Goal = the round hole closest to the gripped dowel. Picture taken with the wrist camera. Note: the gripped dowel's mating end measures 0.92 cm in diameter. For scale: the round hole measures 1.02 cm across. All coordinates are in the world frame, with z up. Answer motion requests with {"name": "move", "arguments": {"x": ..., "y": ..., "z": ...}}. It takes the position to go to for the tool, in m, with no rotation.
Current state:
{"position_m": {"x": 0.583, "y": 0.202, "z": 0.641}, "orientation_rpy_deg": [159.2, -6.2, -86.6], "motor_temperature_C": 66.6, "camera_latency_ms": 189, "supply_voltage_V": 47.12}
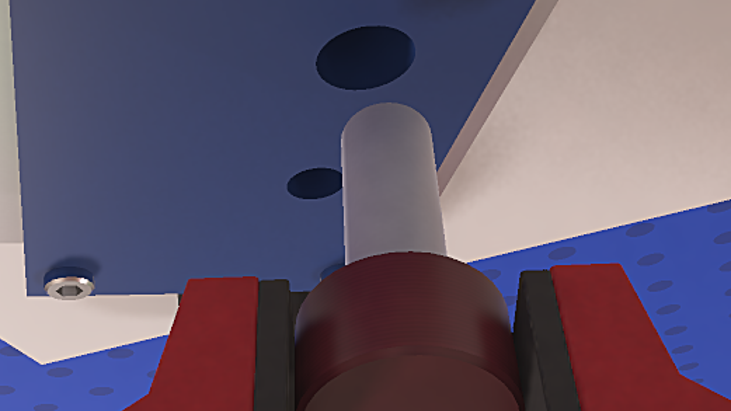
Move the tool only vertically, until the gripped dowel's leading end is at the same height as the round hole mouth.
{"name": "move", "arguments": {"x": 0.583, "y": 0.202, "z": 0.634}}
